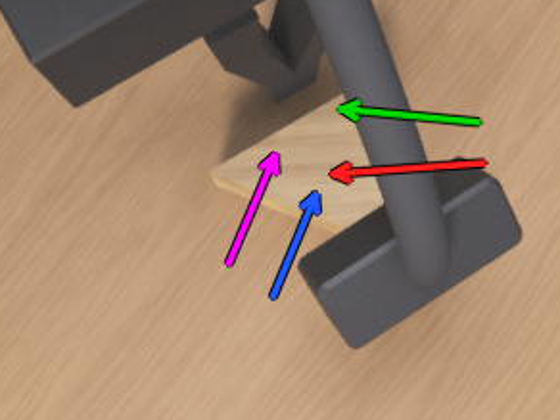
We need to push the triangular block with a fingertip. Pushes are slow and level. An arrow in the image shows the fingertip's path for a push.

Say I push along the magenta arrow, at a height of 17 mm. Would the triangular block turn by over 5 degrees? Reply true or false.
true
